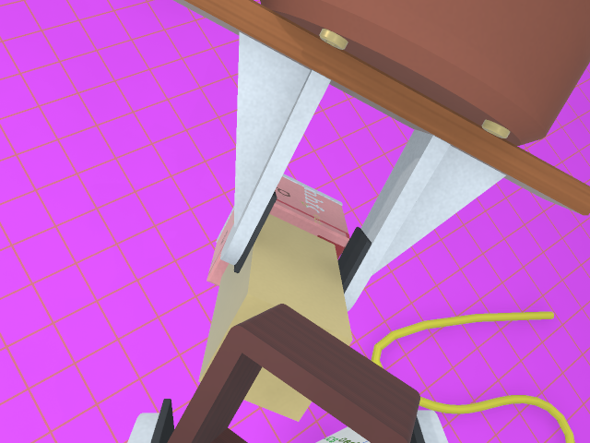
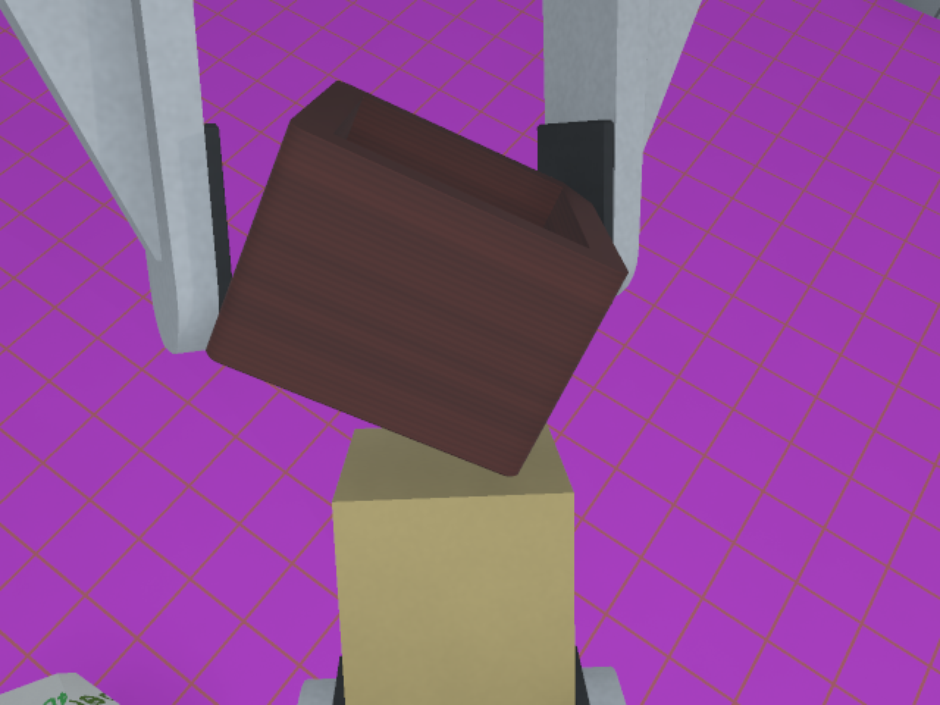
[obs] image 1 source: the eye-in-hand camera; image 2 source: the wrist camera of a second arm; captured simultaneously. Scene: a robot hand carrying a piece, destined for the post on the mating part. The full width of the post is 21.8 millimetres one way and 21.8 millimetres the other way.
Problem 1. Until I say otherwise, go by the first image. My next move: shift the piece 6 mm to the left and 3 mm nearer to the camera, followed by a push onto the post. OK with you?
No. Swing the piece's rear end 17° to the right and 22° further from the camera, pivoting on its leading end. Then make that move, and guide it straight on.
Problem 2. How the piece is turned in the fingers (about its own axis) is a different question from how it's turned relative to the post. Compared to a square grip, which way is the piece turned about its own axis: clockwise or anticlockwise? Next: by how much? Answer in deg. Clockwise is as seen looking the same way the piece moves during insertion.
30° clockwise
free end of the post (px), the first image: (274, 361)
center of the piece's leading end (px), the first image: (308, 414)
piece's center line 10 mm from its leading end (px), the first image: (291, 435)
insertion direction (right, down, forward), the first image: [-0.02, -0.39, 0.92]
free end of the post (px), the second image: (451, 457)
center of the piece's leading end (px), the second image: (379, 354)
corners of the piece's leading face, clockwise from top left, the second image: (271, 254), (504, 352), (517, 483), (200, 357)
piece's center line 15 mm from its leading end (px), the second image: (440, 219)
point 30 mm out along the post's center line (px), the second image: (441, 155)
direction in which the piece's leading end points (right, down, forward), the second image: [-0.41, 0.84, 0.36]
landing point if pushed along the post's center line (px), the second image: (384, 460)
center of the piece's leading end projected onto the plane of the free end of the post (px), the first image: (306, 373)
